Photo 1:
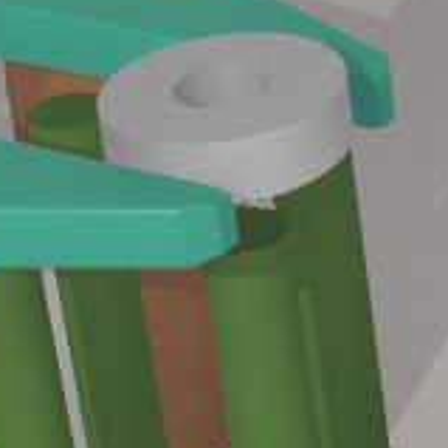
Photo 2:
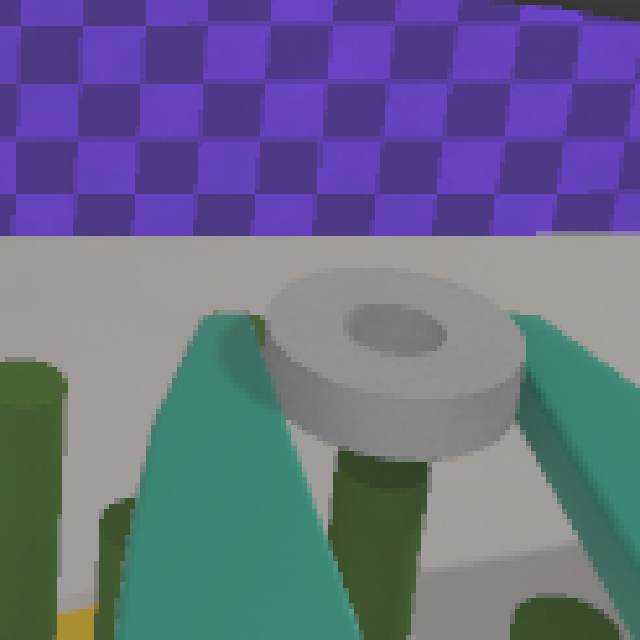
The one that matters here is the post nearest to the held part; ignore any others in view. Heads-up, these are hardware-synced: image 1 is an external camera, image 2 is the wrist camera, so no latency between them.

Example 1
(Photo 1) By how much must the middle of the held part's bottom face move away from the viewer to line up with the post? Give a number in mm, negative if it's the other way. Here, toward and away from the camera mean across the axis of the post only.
-0.6
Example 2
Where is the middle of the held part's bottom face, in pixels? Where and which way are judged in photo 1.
[231, 149]
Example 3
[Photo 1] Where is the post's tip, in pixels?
[242, 230]
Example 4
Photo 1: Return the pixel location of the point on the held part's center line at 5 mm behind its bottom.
[223, 94]
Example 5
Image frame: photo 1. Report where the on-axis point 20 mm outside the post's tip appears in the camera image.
[209, 10]
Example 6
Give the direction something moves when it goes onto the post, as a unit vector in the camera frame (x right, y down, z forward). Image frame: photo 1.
[0.09, 0.91, 0.40]
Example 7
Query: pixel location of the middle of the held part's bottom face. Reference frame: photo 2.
[387, 390]
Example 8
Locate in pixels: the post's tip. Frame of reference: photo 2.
[383, 462]
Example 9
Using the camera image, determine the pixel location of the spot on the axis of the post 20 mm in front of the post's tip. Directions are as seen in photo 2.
[408, 250]
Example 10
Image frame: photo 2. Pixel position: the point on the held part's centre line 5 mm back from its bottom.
[393, 337]
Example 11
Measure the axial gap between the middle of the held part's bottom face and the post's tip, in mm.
7.3 mm
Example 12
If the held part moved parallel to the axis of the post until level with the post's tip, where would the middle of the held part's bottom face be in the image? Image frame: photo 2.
[378, 465]
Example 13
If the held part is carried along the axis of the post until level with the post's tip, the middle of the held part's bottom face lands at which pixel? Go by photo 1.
[243, 226]
